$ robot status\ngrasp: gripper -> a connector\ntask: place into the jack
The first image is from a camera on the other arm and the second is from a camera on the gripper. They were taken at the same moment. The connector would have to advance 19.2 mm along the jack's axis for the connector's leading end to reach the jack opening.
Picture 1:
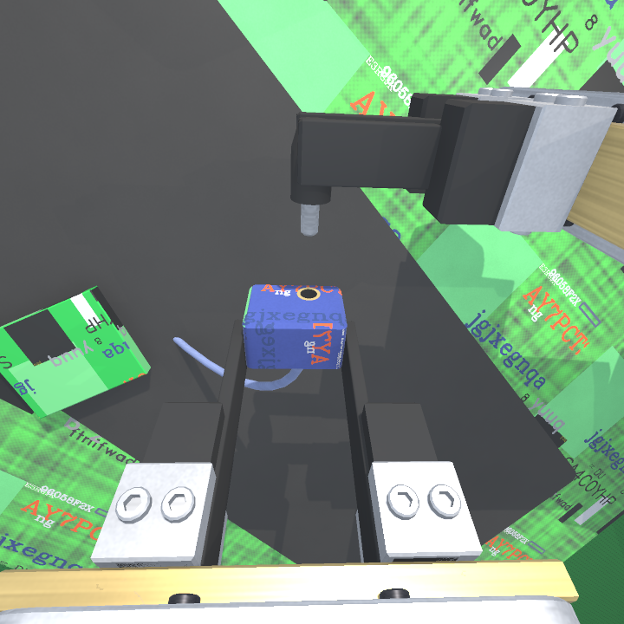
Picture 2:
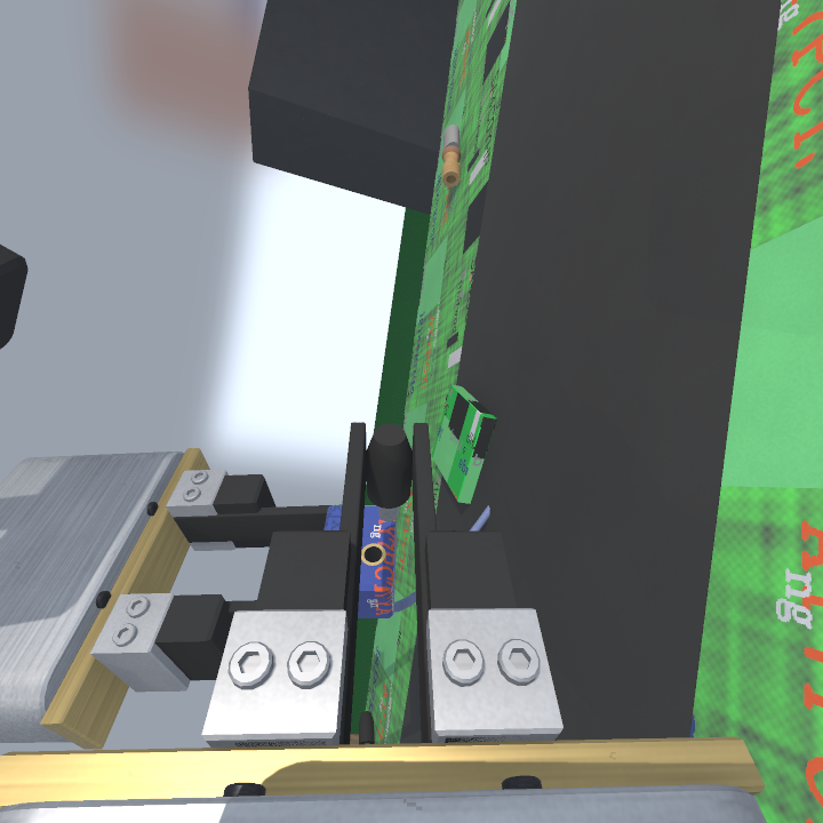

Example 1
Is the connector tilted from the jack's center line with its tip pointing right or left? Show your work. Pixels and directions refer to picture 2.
Tip at (388, 515)
30 mm back along its center line: (389, 440)
If it were straight, that would be at (385, 439)
The difference has a component of 4.4 px right
At about 4.08 px/mm, that's 4.4 / 4.08 = 1.1 mm
Its tail end leans asin(1.1 / 30) = 2° that way, so its tip points left
=> Left
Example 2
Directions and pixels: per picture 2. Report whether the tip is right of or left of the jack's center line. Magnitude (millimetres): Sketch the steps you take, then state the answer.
Tip at (388, 515), jack at (373, 554)
Gap along the axis ≈ 19.2 mm
Pushed straight in, it lands at (390, 553)
Its miss has a component of 17.2 px right
Scale that way ≈ 3.2 px/mm
Offset = 17.2 / 3.2 = 5.4 mm
=> Right, 5.4 mm
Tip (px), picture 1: (309, 233)
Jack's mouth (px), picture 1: (308, 293)
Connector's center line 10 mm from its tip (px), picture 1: (310, 202)
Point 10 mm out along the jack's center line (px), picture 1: (309, 267)
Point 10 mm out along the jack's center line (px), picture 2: (371, 535)
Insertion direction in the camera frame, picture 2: [0.00, 0.76, 0.64]
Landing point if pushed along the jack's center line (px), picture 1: (307, 285)
